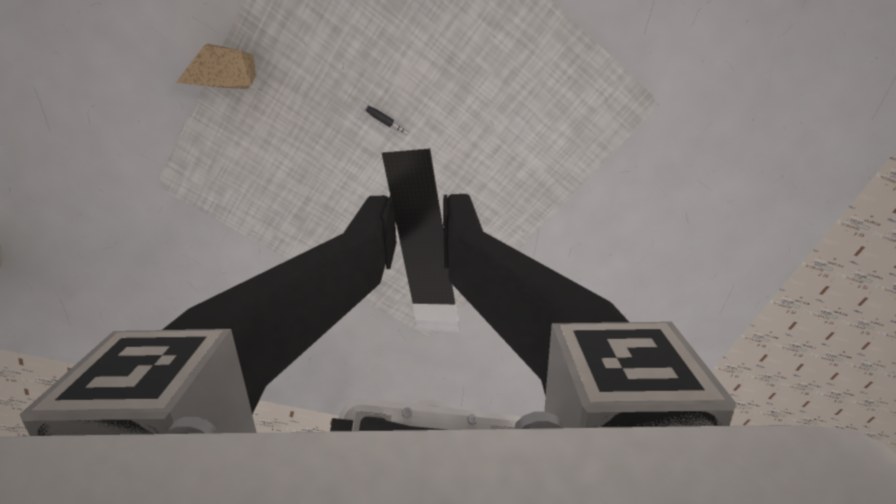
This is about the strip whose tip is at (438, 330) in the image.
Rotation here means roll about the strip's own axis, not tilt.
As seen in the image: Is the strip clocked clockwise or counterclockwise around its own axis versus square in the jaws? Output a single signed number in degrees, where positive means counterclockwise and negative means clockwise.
-16
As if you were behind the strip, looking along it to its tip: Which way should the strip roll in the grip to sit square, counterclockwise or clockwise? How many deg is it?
16 deg counterclockwise
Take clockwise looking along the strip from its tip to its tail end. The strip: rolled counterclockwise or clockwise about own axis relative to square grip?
Counterclockwise
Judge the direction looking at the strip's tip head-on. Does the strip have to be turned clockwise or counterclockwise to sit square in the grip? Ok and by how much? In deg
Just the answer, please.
16 deg clockwise
